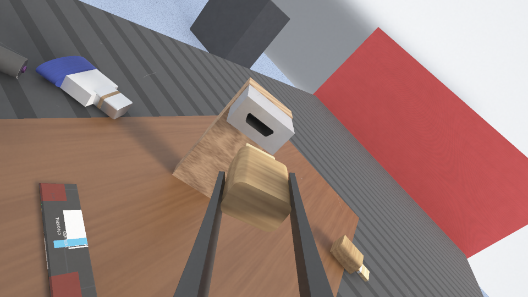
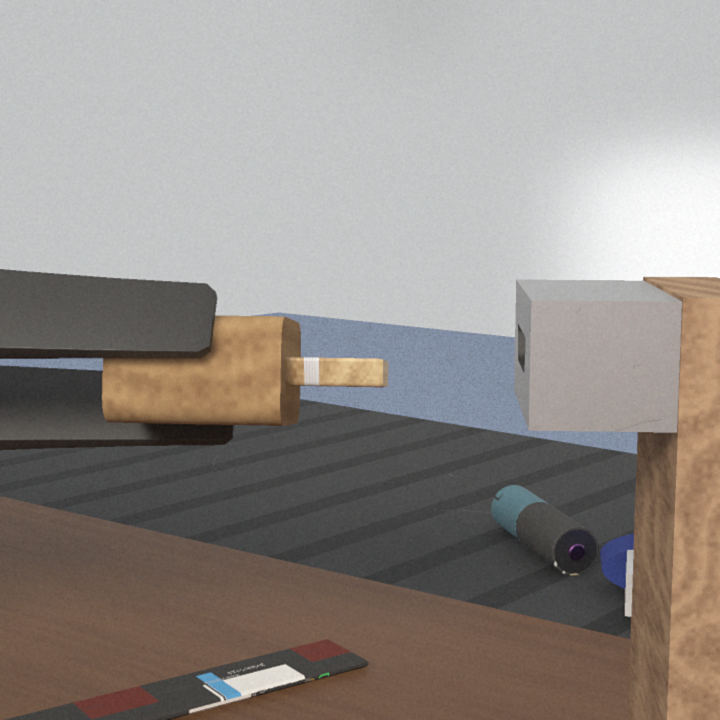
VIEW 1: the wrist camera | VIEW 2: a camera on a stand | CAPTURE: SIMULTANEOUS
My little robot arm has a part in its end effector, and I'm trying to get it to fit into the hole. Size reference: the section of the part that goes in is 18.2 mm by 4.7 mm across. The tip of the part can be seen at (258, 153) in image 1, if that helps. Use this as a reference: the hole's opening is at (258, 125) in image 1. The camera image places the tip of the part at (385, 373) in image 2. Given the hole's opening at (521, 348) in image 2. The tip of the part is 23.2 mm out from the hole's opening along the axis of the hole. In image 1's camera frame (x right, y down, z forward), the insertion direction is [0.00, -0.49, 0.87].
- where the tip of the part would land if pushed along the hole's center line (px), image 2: (522, 375)
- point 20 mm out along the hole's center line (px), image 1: (258, 141)
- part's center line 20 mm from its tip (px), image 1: (257, 173)

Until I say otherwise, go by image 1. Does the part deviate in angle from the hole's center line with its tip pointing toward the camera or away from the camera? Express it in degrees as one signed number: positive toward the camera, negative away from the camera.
-1
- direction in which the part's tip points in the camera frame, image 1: [0.01, -0.48, 0.88]
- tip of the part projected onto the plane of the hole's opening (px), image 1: (259, 134)
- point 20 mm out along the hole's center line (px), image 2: (405, 347)

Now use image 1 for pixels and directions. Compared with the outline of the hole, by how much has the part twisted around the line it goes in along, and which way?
Anticlockwise, 10°.

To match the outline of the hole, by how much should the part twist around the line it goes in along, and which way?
Clockwise, 10°.

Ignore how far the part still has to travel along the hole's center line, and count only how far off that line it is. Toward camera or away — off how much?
6 mm away from the camera.

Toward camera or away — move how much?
6 mm toward the camera.
